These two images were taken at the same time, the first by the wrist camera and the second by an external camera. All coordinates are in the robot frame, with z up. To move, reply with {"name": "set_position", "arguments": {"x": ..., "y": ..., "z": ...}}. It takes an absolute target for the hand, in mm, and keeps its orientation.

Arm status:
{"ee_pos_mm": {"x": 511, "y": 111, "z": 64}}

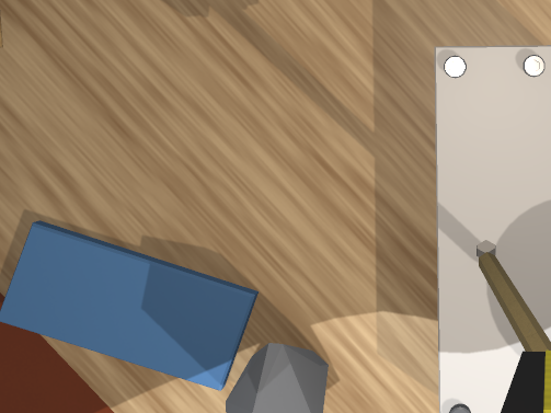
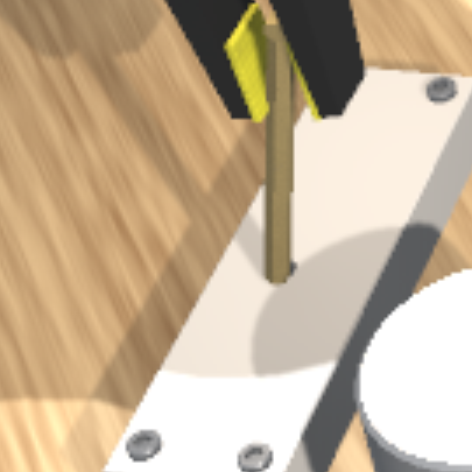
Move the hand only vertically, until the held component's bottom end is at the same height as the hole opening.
{"name": "set_position", "arguments": {"x": 511, "y": 111, "z": 63}}
